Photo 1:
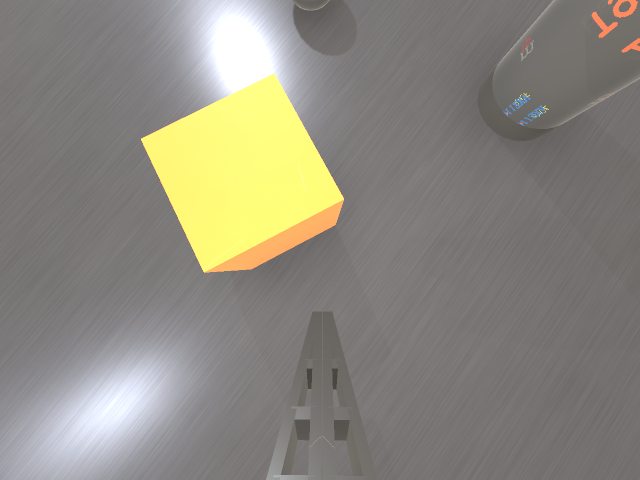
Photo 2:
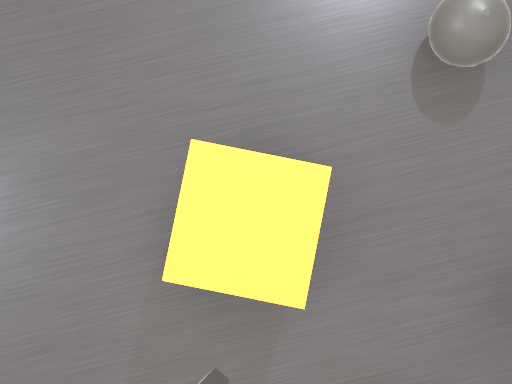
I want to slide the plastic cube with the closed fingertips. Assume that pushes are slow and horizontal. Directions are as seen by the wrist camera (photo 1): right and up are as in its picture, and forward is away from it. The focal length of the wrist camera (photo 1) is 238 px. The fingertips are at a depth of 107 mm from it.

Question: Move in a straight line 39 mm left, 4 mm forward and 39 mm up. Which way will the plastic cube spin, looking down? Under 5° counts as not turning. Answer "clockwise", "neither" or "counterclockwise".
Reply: clockwise
